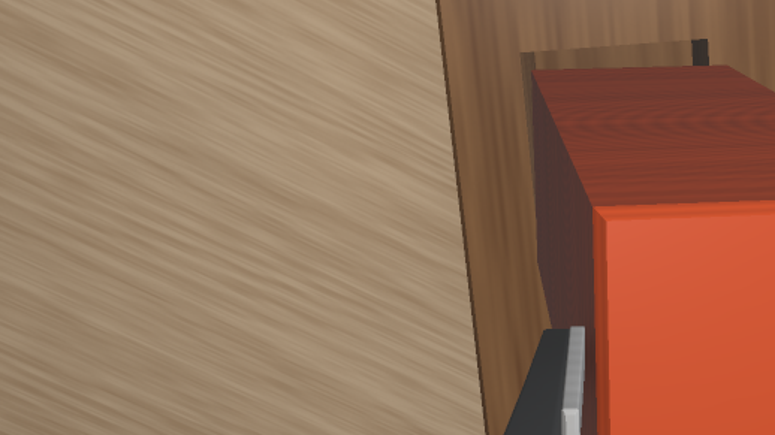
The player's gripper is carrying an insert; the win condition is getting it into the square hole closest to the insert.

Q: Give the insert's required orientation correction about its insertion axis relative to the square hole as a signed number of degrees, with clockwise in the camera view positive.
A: -3.5°
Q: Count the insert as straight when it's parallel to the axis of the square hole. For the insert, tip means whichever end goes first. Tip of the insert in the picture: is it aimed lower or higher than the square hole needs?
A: lower
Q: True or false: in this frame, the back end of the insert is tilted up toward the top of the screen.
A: True
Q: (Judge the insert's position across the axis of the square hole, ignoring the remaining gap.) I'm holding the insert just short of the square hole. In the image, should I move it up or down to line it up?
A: up
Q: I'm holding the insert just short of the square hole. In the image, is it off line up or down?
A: down
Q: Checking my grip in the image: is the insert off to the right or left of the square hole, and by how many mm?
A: Right, 1.4 mm
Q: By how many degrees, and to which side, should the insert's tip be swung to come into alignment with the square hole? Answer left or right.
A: 5.1 degrees, right
